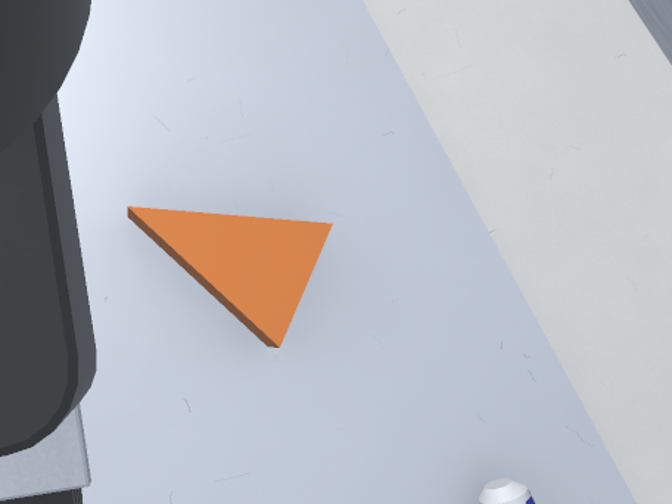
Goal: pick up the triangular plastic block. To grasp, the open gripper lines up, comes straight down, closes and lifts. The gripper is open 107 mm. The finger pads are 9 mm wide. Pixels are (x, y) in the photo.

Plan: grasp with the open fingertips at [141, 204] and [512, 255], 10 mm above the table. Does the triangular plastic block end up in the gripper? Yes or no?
No
